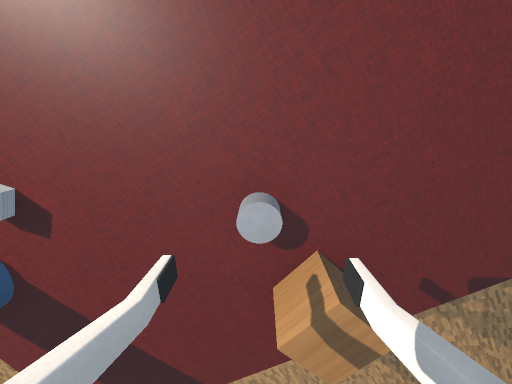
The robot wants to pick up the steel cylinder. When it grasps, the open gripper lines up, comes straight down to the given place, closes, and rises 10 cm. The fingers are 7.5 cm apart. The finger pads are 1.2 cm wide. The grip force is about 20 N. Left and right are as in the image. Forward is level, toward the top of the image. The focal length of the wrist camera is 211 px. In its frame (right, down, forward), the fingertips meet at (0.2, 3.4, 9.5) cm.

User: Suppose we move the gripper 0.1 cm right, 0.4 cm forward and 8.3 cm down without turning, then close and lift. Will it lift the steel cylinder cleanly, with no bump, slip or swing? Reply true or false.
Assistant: false

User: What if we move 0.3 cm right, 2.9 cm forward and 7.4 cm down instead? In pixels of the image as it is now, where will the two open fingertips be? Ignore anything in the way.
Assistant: (213, 168) and (315, 168)

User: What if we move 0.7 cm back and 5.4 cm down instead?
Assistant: (206, 224) and (314, 225)

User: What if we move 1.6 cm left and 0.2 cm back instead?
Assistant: (142, 269) and (307, 271)

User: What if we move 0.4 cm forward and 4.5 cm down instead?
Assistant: (202, 215) and (318, 216)

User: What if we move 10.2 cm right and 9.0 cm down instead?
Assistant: (336, 198) and (426, 199)

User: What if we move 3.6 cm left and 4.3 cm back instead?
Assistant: (118, 334) and (262, 338)

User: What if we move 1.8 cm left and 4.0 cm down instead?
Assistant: (172, 224) and (290, 225)
